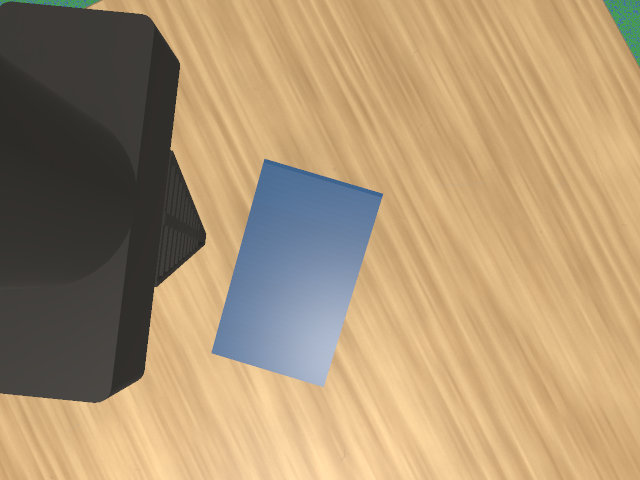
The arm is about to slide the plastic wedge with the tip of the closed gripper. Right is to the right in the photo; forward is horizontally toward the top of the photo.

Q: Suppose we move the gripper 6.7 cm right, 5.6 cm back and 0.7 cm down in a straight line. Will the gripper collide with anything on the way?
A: Yes.
